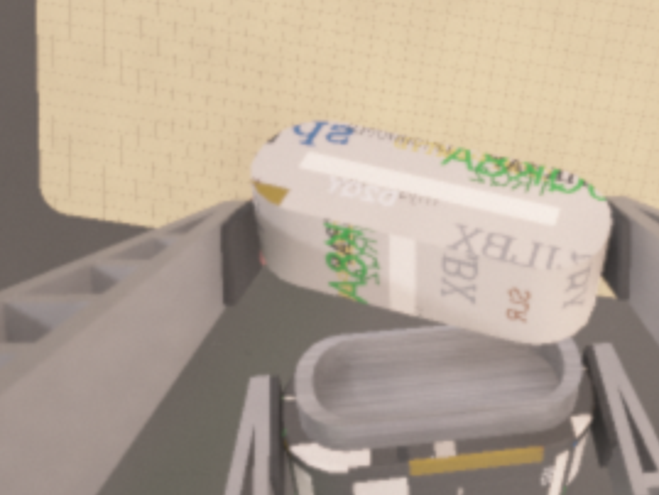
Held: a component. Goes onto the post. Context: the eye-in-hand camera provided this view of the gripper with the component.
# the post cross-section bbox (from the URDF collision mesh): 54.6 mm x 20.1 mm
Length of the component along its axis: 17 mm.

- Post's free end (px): [439, 369]
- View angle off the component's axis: 43°
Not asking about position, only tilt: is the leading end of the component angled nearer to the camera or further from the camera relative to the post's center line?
Nearer
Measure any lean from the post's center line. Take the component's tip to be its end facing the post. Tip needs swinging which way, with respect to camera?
Away from the camera.
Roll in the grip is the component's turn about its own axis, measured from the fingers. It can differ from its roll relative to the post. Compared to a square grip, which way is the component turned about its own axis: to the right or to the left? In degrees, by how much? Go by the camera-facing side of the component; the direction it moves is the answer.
Left, 18°
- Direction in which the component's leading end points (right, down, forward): [-0.04, 0.75, 0.66]
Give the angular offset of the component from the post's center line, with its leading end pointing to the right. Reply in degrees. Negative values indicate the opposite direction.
0
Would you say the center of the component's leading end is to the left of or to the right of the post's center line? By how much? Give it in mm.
Left, 2.8 mm
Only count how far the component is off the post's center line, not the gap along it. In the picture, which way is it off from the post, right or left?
left
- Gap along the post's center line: 29.0 mm
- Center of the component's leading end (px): [426, 264]
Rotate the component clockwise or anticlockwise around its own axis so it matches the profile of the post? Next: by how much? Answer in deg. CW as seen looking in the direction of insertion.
Anticlockwise, 24°
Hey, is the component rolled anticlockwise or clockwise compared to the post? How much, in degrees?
Clockwise, 24°
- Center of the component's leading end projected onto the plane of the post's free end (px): [425, 363]
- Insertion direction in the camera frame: [-0.03, 0.72, 0.69]
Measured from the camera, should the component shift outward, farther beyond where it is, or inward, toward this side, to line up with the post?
Inward
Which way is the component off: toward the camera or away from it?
Away from the camera, 1.2 mm.
